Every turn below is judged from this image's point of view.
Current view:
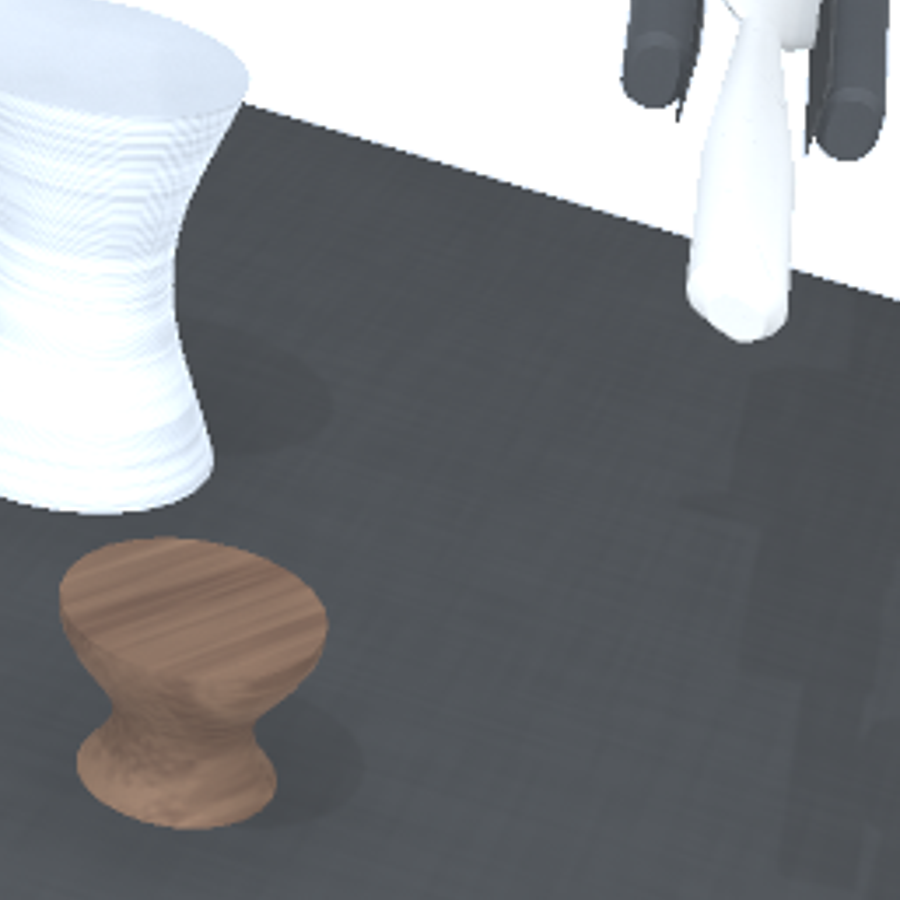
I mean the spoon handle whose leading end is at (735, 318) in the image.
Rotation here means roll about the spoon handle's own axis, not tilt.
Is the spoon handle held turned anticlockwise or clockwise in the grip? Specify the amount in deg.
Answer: 22° clockwise
